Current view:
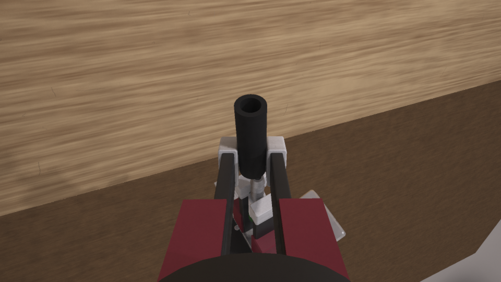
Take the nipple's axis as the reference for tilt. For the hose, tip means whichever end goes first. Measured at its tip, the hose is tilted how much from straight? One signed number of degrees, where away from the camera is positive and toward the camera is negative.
-8°

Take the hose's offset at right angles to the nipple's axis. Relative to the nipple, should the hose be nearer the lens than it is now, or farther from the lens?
Farther

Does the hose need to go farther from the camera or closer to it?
Farther from the camera, by 3 mm.

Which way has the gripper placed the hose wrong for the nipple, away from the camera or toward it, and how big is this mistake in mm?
Toward the camera, 3 mm.

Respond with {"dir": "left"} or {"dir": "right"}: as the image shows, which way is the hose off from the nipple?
{"dir": "left"}
